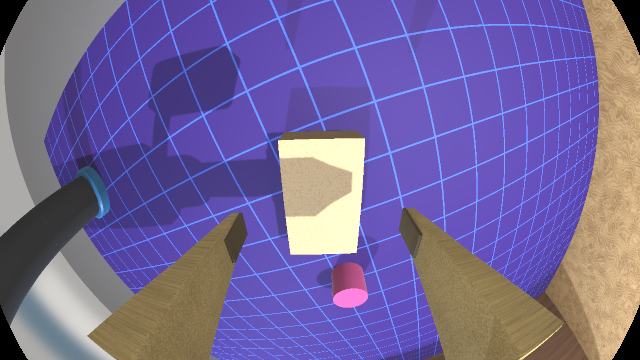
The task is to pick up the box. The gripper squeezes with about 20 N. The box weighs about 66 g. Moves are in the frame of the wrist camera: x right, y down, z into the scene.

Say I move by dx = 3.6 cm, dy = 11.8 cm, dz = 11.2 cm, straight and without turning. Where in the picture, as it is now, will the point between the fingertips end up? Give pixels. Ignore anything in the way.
(350, 296)

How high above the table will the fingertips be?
3.9 cm

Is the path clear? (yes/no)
yes

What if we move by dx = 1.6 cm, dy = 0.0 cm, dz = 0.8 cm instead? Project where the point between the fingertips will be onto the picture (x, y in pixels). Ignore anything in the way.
(348, 220)

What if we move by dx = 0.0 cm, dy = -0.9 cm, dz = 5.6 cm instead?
(322, 199)
